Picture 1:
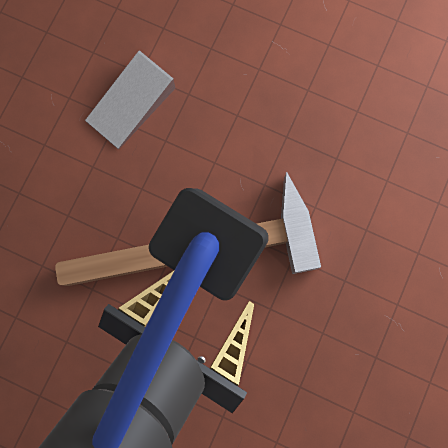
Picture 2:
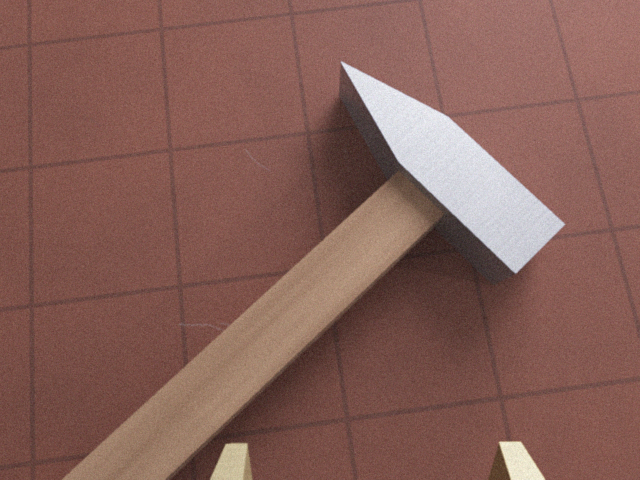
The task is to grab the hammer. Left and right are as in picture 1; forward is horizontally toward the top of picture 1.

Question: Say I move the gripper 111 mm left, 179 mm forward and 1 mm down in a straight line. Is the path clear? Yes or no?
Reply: Yes
